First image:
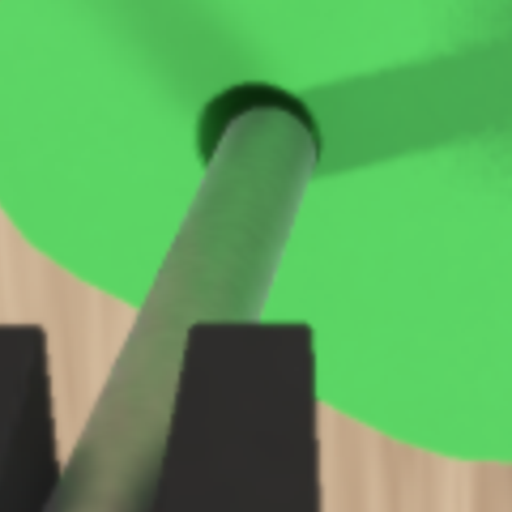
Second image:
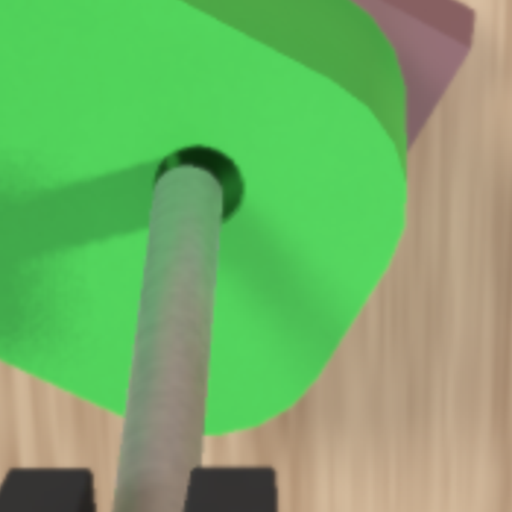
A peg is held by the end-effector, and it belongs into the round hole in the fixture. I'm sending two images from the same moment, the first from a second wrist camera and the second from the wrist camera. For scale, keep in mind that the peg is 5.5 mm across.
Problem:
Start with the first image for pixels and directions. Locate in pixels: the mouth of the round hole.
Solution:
(257, 140)

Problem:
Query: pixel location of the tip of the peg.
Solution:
(267, 154)

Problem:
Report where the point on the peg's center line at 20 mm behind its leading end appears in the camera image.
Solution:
(219, 269)

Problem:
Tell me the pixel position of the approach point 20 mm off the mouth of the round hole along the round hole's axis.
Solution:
(219, 294)

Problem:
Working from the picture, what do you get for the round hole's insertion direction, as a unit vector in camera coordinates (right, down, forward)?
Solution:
[0.03, -0.43, 0.90]

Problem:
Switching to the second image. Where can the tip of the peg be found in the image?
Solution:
(188, 196)

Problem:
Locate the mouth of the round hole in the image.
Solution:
(199, 187)

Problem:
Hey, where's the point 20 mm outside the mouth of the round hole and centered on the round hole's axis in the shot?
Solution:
(176, 308)

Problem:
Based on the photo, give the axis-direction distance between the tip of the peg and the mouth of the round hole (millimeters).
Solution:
1.8 mm

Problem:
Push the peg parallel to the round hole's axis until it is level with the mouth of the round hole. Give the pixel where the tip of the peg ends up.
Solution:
(190, 186)

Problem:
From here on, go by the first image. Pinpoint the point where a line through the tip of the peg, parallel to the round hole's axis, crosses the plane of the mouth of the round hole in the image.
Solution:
(270, 141)

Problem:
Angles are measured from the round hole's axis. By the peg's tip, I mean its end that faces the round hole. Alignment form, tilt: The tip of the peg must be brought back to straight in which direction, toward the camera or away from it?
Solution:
The tip must be brought back 6° toward the camera.

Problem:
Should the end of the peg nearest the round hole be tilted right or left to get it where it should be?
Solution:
left

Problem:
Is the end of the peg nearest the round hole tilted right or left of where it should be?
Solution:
right

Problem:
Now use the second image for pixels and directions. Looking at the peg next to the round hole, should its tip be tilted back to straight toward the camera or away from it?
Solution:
Its tip should be tilted back away from the camera.

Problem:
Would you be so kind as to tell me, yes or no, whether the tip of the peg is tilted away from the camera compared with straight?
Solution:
No
